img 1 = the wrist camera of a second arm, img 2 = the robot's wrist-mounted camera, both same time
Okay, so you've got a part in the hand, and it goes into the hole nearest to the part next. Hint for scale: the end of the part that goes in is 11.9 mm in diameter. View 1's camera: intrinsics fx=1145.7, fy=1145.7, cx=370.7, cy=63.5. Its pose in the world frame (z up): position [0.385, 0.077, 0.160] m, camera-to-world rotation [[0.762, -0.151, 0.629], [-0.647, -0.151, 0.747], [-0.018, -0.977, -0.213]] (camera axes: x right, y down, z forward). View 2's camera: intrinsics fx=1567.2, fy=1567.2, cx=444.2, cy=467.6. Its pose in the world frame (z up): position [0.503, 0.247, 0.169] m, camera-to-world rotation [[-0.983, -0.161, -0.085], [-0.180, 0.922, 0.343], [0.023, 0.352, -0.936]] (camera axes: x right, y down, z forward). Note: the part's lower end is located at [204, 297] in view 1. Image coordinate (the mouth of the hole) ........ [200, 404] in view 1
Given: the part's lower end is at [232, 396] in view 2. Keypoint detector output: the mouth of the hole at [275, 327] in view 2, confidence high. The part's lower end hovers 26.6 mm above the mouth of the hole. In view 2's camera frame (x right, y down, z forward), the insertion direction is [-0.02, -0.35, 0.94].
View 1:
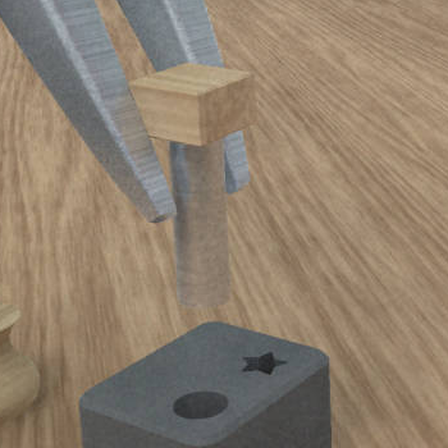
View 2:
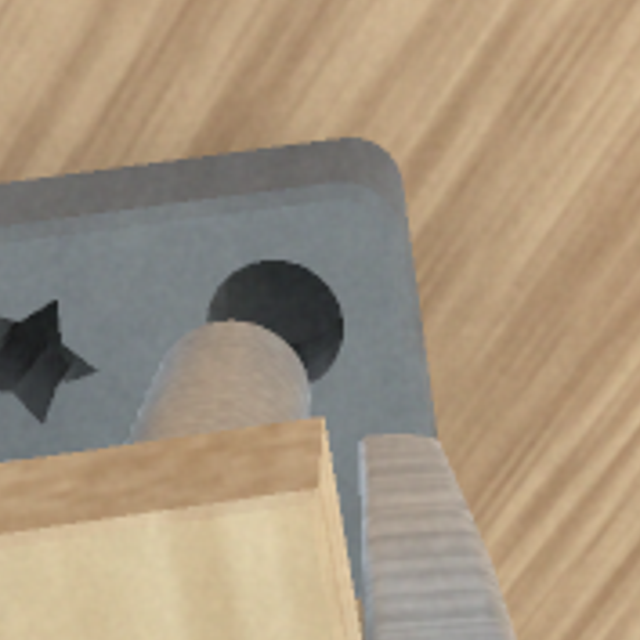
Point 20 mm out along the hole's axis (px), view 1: [196, 324]
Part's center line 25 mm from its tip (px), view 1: [198, 192]
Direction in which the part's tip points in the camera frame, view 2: [-0.05, -0.33, 0.94]
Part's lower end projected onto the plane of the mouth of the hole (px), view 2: [262, 307]
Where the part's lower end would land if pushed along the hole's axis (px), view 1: [210, 405]
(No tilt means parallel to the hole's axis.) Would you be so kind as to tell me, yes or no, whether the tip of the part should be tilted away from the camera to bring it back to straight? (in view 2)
No
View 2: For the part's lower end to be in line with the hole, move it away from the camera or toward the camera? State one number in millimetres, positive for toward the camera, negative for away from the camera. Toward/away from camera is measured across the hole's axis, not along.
-1.4
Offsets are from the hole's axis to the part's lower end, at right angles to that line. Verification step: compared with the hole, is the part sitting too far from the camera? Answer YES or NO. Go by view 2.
NO
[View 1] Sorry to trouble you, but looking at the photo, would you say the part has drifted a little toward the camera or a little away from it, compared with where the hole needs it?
toward
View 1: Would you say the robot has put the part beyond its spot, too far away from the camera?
No
